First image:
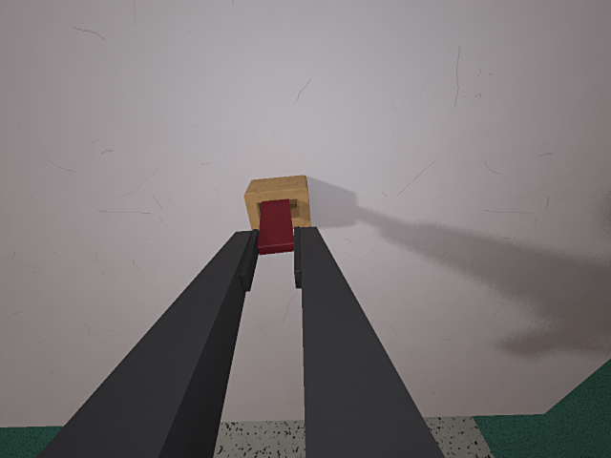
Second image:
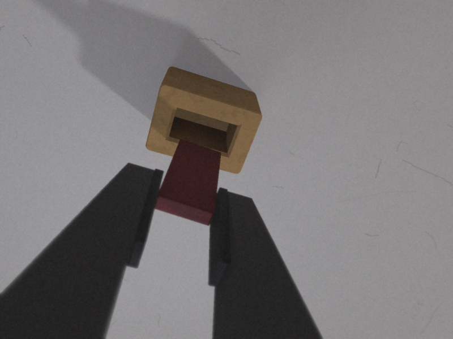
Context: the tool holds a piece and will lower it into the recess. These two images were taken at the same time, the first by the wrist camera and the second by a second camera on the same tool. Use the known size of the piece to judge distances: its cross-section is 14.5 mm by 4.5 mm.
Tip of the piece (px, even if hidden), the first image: (275, 203)
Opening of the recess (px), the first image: (278, 211)
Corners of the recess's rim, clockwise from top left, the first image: (258, 204), (296, 200), (298, 218), (261, 221)
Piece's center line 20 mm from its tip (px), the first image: (276, 223)
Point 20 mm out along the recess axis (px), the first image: (276, 230)
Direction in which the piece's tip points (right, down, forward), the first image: [-0.10, -0.54, 0.84]
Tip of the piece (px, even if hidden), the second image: (199, 150)
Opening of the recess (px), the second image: (202, 132)
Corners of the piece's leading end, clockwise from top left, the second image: (181, 139), (219, 152), (216, 161), (178, 149)
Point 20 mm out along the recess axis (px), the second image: (200, 160)
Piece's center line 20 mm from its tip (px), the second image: (192, 177)
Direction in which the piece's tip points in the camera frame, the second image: [0.03, -0.43, 0.90]
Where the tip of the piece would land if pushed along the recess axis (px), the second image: (199, 148)
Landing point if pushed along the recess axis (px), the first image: (276, 201)
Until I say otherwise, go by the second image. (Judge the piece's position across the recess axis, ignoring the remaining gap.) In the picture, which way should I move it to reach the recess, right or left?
right
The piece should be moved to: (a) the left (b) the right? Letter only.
b
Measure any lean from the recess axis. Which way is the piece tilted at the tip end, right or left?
Right
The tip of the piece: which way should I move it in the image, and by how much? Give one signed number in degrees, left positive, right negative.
3°
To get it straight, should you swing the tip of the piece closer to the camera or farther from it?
closer
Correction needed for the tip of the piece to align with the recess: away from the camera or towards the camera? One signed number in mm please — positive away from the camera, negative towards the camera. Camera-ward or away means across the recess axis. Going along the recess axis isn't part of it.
-6.1
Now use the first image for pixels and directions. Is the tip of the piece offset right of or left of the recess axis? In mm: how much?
2.1 mm left
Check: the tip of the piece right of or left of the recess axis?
Left
